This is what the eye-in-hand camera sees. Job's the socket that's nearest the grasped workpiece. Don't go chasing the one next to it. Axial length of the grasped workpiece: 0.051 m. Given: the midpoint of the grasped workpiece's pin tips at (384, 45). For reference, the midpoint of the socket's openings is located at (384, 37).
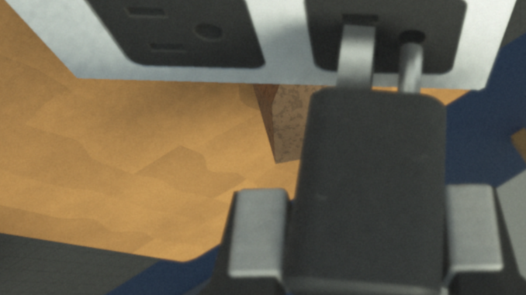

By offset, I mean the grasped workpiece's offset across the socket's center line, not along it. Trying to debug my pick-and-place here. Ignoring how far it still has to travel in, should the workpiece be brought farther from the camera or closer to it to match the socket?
Closer

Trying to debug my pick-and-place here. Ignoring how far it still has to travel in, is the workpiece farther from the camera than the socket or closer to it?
Farther

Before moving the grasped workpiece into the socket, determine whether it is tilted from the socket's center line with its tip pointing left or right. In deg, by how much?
Right, 3°

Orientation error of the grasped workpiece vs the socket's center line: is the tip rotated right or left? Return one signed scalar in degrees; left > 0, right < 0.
-3

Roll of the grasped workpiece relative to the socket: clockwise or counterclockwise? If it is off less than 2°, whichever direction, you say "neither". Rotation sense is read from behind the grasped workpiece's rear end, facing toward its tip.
neither

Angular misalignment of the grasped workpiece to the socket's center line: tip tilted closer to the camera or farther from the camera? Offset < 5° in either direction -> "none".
none
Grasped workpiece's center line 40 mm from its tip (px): (367, 232)
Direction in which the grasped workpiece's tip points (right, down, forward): [0.08, -0.88, 0.47]
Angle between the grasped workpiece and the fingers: 7°

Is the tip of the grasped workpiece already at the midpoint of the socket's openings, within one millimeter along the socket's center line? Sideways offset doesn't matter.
Yes
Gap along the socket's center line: 0.8 mm
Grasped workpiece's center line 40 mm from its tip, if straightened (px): (379, 231)
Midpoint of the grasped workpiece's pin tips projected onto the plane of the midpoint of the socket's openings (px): (384, 41)
